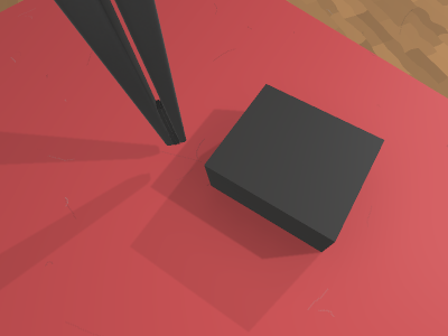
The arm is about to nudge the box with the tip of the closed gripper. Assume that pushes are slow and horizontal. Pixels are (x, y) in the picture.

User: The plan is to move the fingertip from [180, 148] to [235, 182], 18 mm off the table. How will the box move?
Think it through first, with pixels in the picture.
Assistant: In the picture, it goes mostly right.
The center of mass is at [292, 164].
The push's line passes below the center of mass.
Pushing right, below the center of mass, turns it counterclockwise.
Answer: It slides, and turns counterclockwise by about 15° (seen from above).
